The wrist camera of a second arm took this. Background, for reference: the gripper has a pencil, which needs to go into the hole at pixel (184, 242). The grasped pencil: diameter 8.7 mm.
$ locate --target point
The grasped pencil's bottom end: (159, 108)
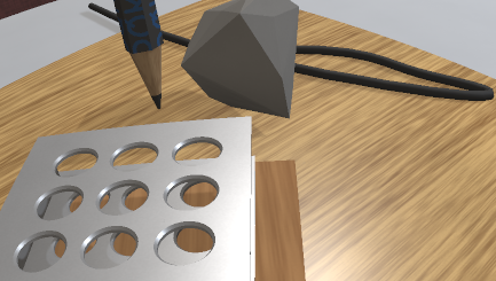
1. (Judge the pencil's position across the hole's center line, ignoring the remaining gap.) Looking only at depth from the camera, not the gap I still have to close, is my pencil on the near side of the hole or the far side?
It's on the far side.
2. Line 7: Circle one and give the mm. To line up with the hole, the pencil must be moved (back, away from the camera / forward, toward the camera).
Forward, toward the camera, 7.5 mm
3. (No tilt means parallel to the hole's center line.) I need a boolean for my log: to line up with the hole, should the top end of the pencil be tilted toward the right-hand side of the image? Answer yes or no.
yes
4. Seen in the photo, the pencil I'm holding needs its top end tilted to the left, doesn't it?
No
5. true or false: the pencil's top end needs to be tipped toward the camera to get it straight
true
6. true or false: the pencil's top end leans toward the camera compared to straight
false
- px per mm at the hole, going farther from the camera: 2.6
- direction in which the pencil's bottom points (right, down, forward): [0.14, 0.73, 0.66]
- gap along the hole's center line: 36.5 mm
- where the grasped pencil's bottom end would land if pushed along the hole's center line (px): (183, 223)
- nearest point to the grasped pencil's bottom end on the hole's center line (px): (158, 125)
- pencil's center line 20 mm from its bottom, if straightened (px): (143, 29)
